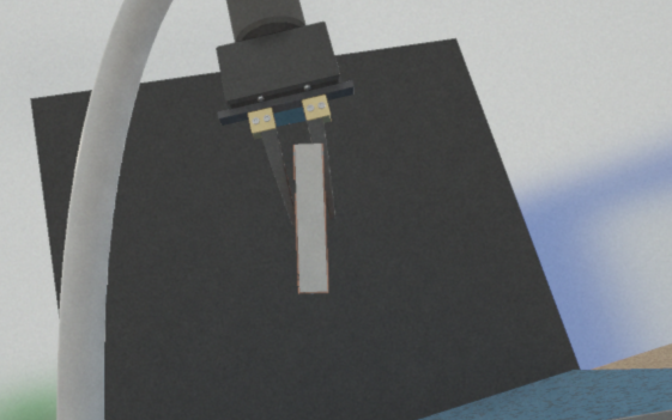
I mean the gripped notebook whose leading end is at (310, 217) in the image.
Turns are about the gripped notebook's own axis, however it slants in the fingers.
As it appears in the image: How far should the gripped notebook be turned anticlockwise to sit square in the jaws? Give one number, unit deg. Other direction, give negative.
11.1
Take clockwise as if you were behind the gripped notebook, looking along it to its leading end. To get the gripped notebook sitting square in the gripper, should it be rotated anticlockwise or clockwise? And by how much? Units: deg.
Clockwise, 11.1 degrees
